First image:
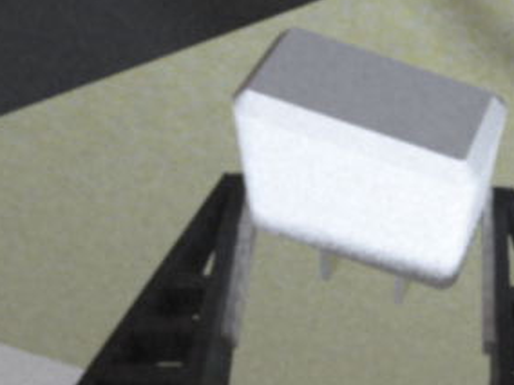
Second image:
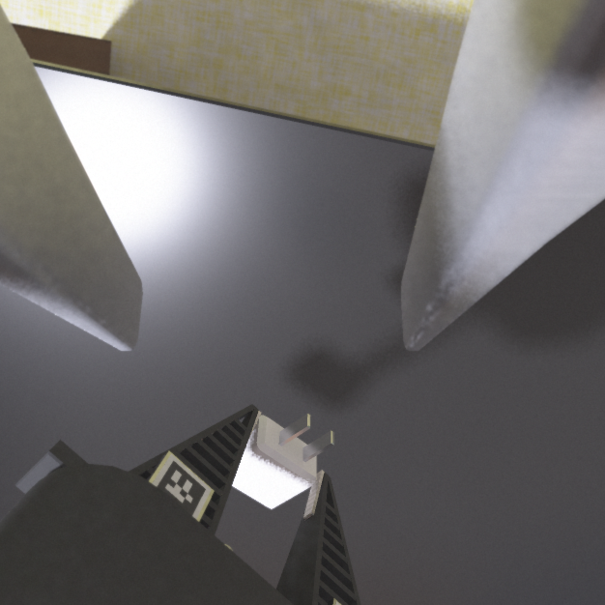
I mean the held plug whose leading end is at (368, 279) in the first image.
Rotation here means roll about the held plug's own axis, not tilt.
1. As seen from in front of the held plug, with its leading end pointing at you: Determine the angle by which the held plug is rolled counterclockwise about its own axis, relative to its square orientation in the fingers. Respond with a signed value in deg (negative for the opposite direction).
17.4
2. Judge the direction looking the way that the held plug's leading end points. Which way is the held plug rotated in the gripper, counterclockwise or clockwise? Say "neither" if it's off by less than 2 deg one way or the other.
clockwise
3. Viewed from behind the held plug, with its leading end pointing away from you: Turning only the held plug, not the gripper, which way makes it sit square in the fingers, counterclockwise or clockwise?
counterclockwise
